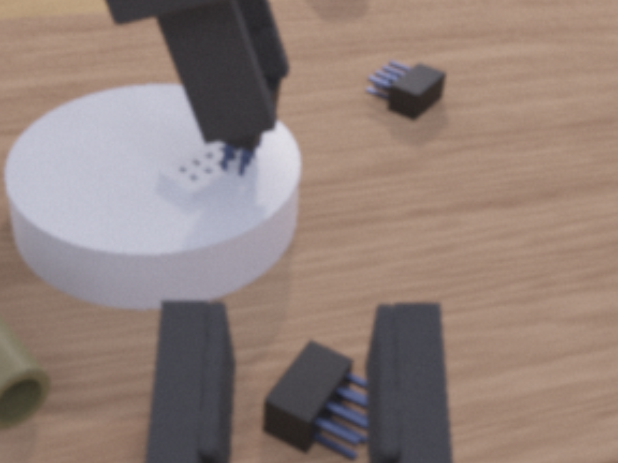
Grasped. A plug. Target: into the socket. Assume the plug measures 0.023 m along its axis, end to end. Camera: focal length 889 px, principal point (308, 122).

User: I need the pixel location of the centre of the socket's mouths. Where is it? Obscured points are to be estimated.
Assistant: (209, 162)

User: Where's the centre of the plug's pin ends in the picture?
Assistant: (241, 157)

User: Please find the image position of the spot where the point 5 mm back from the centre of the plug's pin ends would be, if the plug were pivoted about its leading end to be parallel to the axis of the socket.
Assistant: (242, 143)

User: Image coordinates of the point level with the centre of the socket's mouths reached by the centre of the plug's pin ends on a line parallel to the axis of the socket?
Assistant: (241, 159)

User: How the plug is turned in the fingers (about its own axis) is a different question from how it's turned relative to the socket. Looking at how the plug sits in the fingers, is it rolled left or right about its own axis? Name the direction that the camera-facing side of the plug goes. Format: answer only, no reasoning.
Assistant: Left

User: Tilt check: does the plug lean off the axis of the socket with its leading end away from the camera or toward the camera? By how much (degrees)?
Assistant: Away, 1°

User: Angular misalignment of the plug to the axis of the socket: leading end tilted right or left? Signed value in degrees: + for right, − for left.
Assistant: -6

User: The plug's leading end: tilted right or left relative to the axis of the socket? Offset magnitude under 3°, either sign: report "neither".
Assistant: Left

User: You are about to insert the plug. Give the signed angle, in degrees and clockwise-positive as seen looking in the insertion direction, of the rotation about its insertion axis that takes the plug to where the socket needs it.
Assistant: +29°

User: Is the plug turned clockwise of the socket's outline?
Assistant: No.

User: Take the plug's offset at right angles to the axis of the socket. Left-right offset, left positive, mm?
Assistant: -9 mm

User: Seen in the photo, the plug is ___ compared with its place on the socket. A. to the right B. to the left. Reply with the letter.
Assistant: A

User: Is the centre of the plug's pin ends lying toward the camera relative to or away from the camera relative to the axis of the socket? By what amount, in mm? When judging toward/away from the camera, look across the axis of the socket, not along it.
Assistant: Away, 2 mm

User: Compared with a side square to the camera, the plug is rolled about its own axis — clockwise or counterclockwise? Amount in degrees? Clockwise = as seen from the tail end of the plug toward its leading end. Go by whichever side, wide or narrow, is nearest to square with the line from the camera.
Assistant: Clockwise, 14°

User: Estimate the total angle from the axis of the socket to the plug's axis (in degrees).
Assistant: 6°
